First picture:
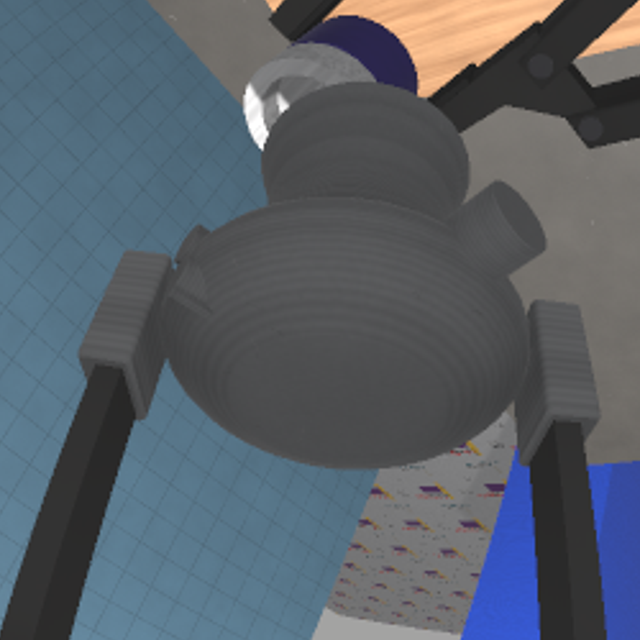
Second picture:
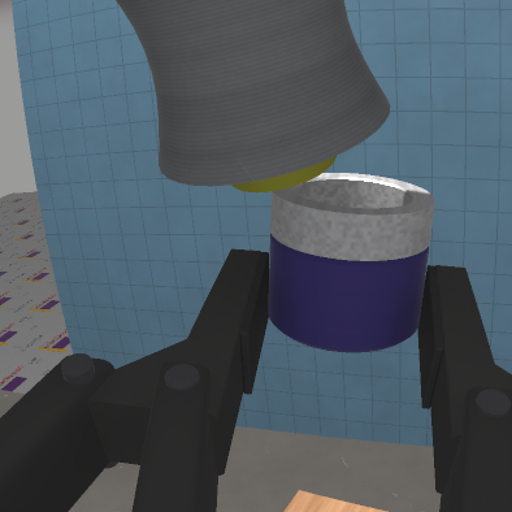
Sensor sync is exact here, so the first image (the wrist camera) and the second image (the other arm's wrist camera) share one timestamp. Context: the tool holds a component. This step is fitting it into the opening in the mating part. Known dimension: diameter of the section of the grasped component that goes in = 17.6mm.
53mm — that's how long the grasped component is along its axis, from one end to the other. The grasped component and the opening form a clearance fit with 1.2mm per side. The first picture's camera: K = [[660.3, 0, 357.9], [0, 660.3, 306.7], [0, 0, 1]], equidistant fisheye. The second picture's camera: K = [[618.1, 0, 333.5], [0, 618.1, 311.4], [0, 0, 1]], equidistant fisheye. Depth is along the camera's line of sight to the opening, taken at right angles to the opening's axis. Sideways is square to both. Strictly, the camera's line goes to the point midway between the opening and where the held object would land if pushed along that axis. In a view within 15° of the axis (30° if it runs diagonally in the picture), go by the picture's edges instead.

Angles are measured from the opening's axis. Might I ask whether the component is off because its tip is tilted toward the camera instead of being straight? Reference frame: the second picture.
No
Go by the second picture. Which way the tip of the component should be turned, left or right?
It should be turned to the left.
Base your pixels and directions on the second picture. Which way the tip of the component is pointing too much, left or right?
It points too much to the right.
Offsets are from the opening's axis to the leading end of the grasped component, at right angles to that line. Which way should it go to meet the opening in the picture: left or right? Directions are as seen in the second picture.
Right
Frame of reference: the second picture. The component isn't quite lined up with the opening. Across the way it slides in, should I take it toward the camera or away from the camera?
away
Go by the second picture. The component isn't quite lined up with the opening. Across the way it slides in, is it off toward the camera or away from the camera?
toward
